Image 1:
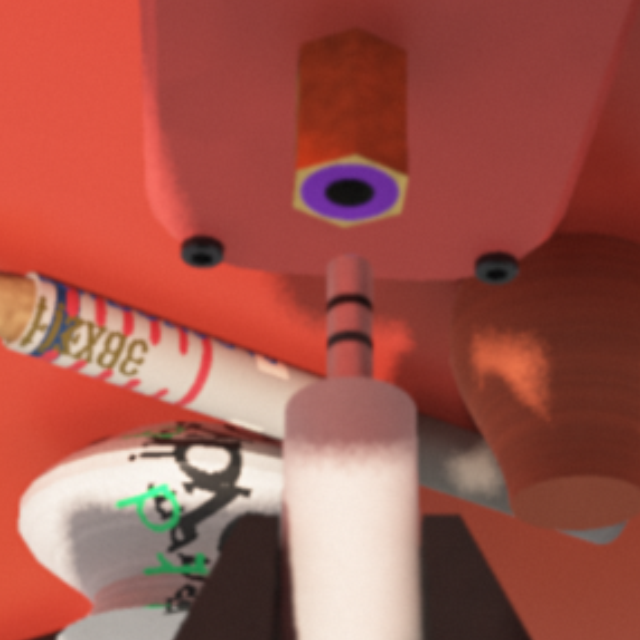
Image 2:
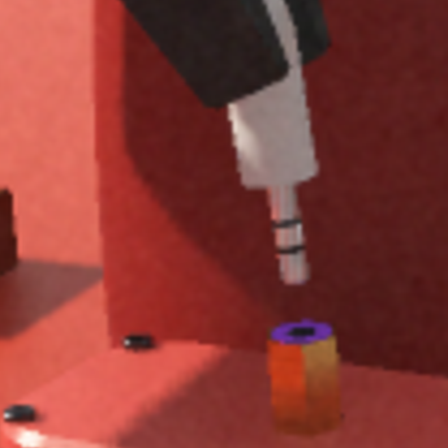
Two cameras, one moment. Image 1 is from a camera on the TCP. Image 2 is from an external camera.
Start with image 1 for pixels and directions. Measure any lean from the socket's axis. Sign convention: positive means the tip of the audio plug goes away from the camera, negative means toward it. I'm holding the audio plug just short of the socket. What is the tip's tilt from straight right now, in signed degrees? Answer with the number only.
6
